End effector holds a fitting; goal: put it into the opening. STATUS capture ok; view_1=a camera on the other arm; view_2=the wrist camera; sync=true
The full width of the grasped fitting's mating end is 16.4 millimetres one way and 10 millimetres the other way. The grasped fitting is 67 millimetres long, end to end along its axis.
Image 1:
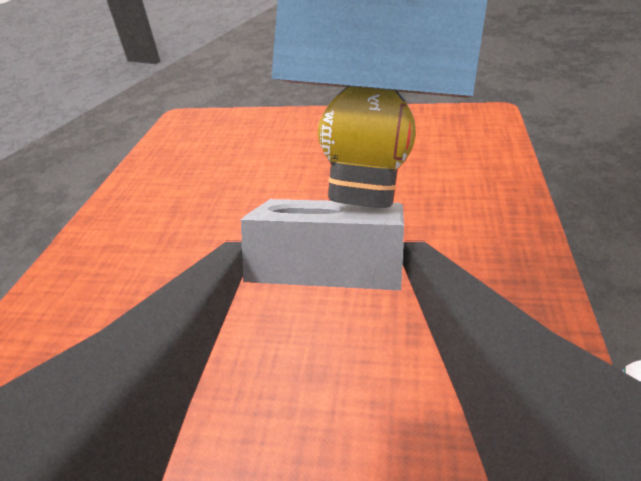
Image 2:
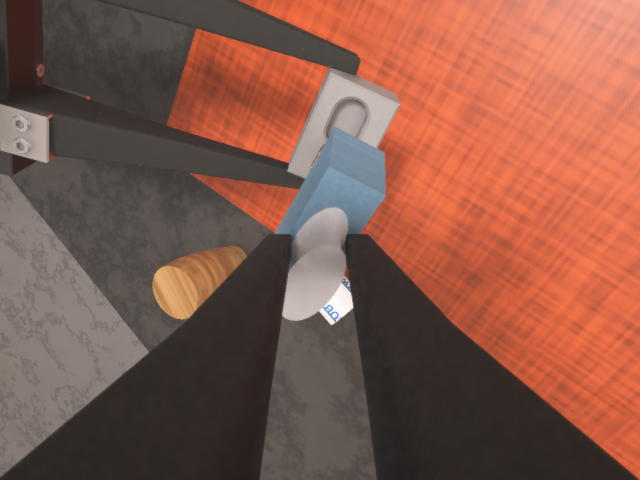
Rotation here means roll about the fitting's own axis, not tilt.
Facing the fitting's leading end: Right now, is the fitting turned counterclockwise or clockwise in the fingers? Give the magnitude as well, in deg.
counterclockwise, 27°
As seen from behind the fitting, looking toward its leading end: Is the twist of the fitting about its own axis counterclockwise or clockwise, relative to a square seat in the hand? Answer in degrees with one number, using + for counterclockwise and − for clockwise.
-27
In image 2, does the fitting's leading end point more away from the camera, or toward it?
away
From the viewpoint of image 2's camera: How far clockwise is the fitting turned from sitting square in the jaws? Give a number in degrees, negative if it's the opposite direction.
+27
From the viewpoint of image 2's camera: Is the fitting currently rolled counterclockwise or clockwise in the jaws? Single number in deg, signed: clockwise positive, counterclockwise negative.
+27
